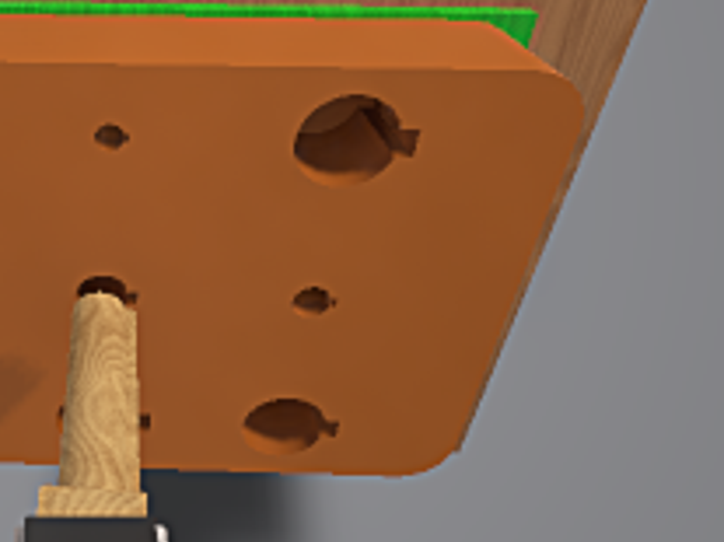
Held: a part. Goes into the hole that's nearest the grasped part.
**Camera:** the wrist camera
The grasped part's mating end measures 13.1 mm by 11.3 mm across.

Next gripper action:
Tilt the part's rear end 2.4 deg right, pivoting on its tip. Shift the part 0.7 mm right and 3.1 mm farther from the camera. Then slide it straight in.
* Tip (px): (99, 313)
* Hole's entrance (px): (102, 296)
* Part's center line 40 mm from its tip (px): (93, 475)
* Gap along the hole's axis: 9.3 mm
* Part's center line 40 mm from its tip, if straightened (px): (103, 475)
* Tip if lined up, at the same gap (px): (103, 325)
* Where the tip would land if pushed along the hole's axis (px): (98, 285)
